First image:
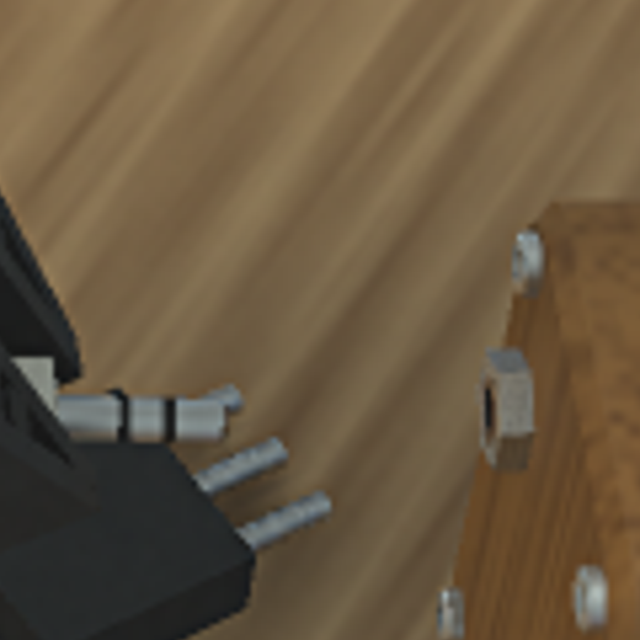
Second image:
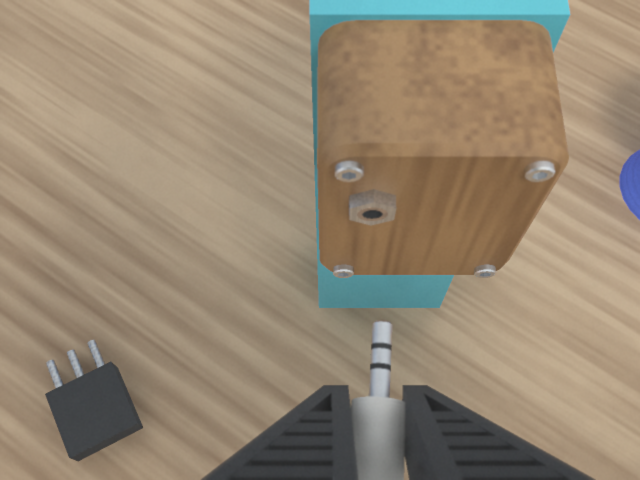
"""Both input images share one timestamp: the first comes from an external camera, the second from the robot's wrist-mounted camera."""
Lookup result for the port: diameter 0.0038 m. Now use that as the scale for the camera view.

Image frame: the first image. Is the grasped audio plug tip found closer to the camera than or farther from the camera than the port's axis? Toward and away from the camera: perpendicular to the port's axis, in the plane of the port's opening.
Closer

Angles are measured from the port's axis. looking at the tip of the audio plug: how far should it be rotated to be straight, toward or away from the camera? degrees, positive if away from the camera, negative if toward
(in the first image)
+3°

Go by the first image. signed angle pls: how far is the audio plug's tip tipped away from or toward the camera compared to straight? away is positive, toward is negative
-3°

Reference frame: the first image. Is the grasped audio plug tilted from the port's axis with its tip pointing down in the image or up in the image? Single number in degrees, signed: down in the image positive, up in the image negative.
3
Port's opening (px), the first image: (489, 410)
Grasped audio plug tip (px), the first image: (227, 422)
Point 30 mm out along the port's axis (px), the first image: (113, 419)
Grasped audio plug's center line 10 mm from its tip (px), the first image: (100, 417)
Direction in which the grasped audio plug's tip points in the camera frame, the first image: [1.00, 0.04, 0.01]
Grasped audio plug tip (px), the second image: (382, 321)
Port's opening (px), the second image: (372, 214)
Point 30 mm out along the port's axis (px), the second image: (376, 373)
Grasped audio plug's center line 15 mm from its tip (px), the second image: (378, 408)
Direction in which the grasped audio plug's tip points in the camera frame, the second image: [0.07, -0.92, 0.40]
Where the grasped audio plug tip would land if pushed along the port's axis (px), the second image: (379, 212)
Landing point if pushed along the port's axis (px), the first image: (492, 416)
